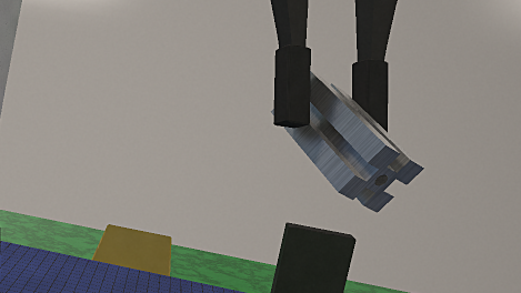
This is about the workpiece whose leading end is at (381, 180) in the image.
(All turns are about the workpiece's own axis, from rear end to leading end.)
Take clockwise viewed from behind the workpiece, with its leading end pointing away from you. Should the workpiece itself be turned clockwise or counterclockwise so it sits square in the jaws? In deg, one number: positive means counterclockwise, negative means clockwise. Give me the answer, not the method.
-18
